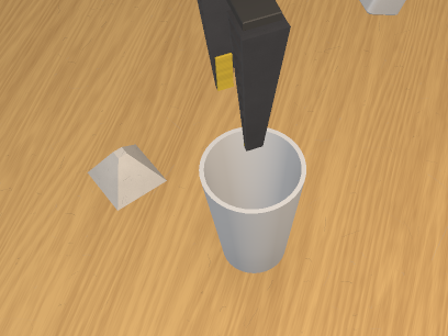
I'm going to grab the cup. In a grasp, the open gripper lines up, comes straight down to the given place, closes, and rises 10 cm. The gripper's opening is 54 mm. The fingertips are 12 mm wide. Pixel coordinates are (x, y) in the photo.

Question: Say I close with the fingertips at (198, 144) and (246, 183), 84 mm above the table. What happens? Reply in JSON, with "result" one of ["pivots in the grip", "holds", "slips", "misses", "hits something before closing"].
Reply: {"result": "holds"}
